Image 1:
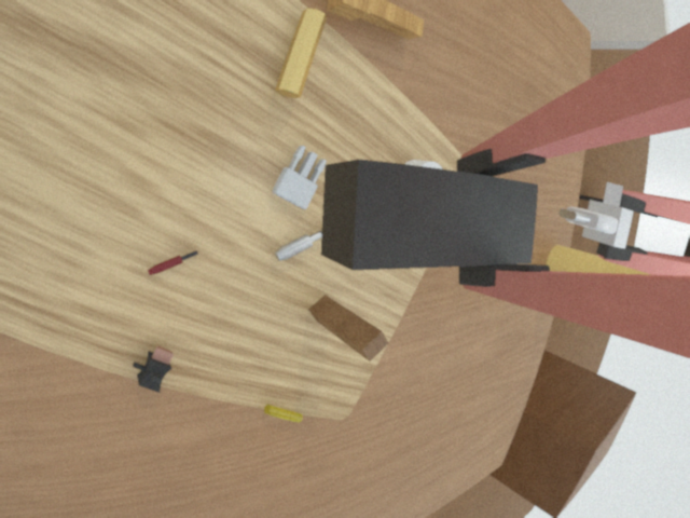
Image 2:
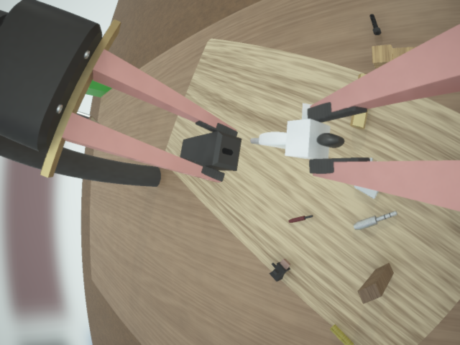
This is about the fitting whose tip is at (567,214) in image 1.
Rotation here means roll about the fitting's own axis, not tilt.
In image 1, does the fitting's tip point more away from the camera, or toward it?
toward
